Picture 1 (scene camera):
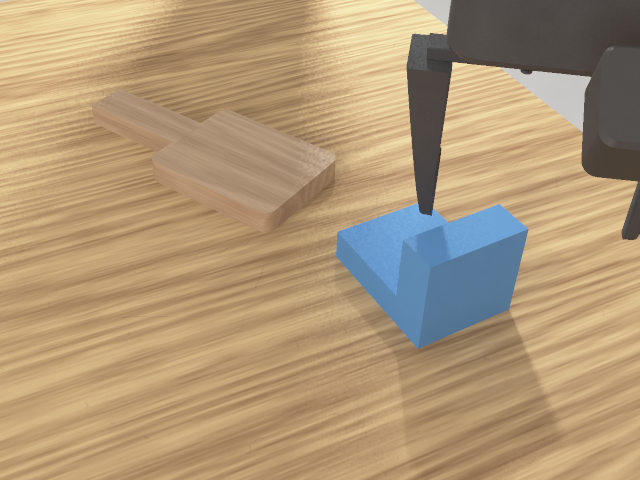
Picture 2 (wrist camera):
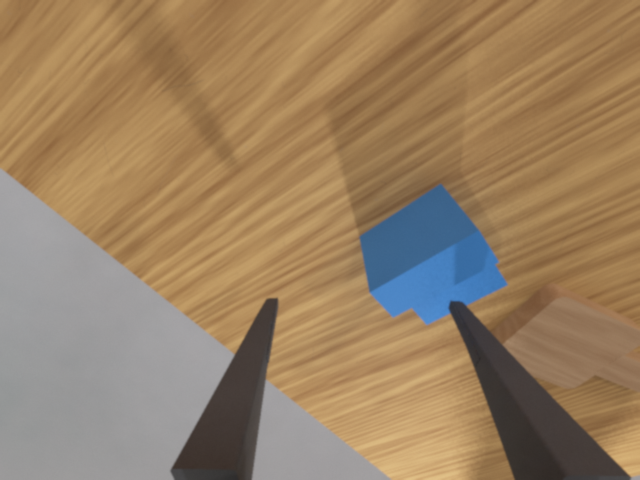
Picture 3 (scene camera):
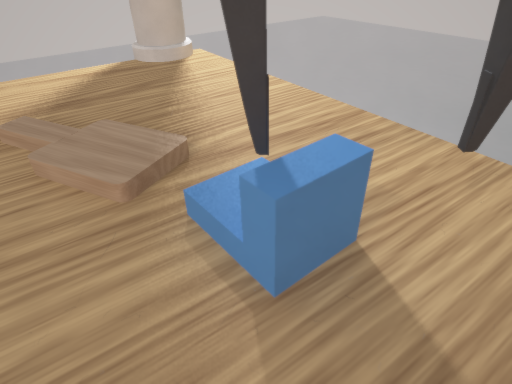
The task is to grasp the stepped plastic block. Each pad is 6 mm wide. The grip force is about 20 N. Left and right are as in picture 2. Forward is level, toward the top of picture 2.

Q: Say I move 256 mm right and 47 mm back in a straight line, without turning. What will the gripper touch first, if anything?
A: Nothing
